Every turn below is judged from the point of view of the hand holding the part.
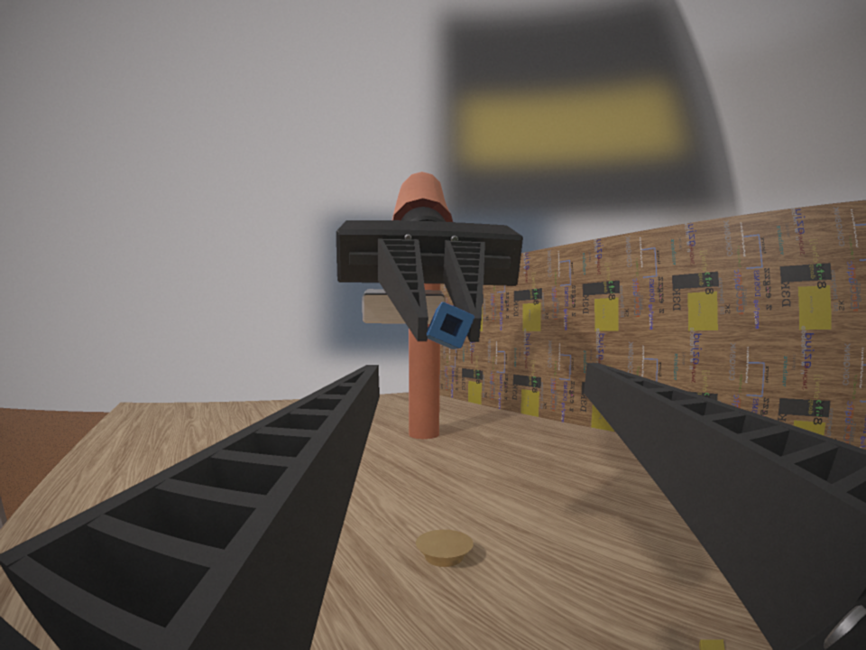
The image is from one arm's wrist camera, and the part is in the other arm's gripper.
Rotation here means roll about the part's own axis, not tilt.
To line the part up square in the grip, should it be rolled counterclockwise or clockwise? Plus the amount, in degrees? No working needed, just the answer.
23° clockwise
